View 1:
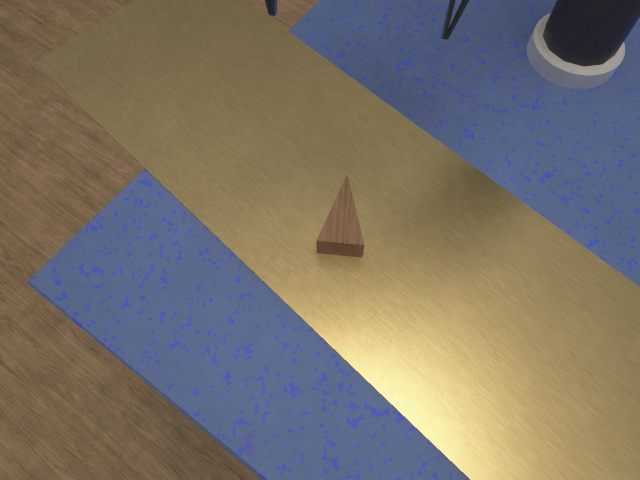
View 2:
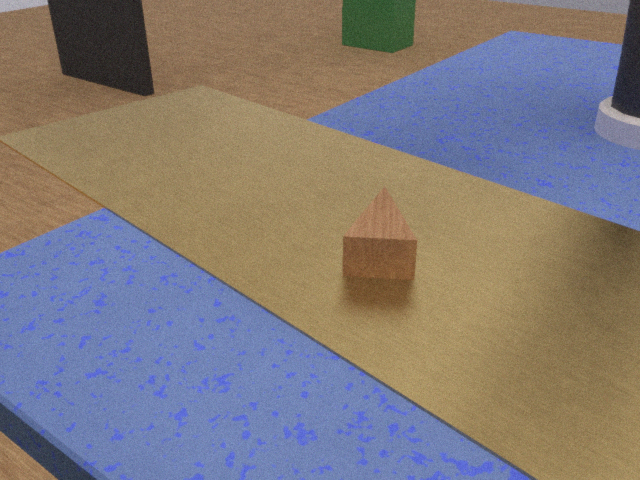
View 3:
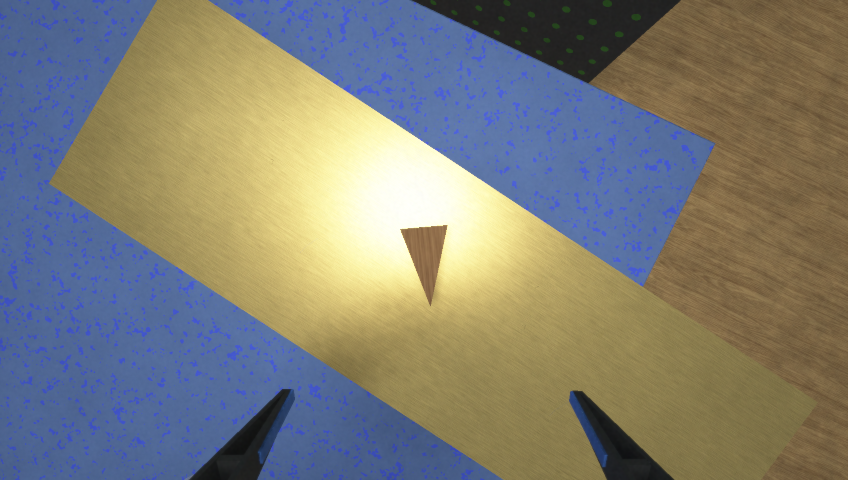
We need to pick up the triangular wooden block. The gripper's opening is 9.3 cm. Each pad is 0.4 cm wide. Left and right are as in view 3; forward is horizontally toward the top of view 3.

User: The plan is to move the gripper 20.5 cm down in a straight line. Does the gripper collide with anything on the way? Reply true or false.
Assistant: true
